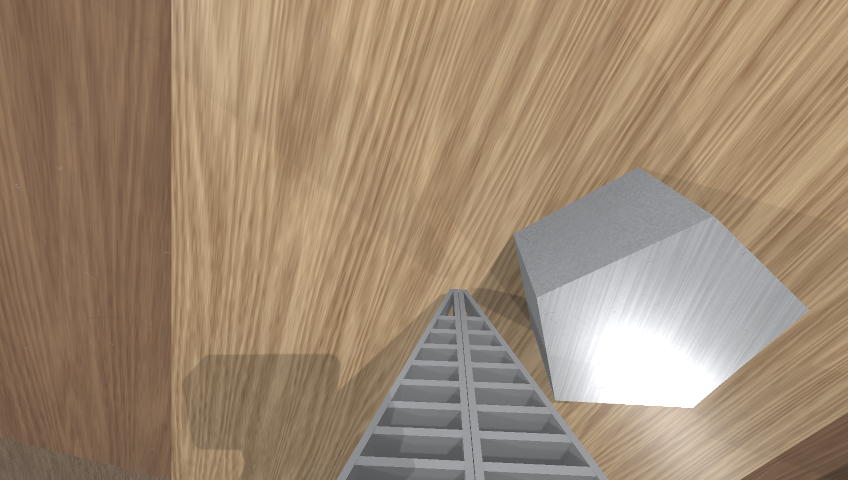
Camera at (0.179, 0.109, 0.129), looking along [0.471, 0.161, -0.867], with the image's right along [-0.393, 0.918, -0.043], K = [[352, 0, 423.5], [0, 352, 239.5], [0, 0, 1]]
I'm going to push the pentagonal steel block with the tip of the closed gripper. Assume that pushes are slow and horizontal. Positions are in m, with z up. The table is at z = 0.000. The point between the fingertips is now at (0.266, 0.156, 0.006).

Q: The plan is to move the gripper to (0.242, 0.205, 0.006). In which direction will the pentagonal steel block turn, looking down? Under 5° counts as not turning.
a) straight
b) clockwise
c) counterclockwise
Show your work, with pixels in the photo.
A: The push goes from (457, 295) to (584, 293).
In the photo, it goes mostly right.
The center of mass is at (627, 295). Projected to the push's height, it's at (611, 273).
The push's line passes below the center of mass.
Pushing right, below the center of mass, turns it counterclockwise.
Answer: c

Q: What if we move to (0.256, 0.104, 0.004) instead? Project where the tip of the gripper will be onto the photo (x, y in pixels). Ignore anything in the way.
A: (351, 232)

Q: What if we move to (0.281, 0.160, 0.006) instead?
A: (449, 321)

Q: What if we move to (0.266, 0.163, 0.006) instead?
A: (471, 300)
